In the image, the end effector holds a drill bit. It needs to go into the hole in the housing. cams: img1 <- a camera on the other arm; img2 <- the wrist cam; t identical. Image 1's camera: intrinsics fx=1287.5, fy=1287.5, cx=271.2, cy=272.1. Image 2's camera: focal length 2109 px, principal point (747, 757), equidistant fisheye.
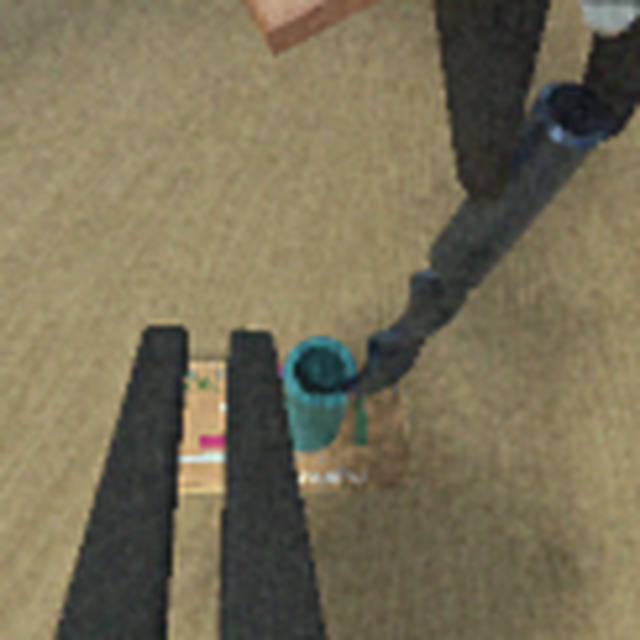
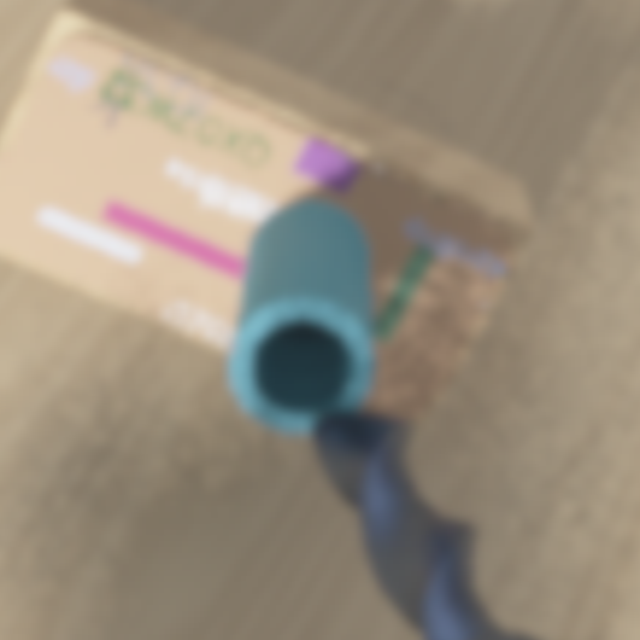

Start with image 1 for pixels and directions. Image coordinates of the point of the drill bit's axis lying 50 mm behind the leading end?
(429, 299)

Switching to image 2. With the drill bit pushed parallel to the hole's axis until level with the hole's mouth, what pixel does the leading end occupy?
(359, 426)

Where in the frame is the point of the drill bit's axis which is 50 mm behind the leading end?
(454, 606)

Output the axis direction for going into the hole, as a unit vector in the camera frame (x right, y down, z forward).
[-0.18, -0.50, 0.85]

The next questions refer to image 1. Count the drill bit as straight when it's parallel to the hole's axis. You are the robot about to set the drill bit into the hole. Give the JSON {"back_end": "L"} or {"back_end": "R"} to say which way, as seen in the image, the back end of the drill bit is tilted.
{"back_end": "R"}

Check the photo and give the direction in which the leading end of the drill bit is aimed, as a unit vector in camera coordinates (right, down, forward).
[-0.21, 0.43, 0.88]

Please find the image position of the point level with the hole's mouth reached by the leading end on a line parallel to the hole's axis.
(361, 387)

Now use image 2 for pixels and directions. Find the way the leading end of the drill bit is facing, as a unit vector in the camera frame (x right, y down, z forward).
[-0.35, -0.50, 0.79]

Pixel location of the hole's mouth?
(301, 367)

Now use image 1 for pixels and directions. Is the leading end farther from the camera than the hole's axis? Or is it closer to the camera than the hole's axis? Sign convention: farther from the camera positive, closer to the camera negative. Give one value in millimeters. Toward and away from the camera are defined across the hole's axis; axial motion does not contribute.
-0.6

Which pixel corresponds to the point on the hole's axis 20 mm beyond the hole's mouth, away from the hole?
(327, 345)

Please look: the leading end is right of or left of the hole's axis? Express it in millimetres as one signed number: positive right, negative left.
+10.5

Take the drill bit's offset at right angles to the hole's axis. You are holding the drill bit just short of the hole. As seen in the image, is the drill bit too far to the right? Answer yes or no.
Yes

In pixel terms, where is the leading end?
(362, 386)

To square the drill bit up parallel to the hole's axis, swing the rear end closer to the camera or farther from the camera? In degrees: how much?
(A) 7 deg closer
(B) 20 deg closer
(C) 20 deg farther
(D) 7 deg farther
A

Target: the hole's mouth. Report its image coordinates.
(320, 371)

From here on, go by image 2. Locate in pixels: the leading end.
(359, 430)
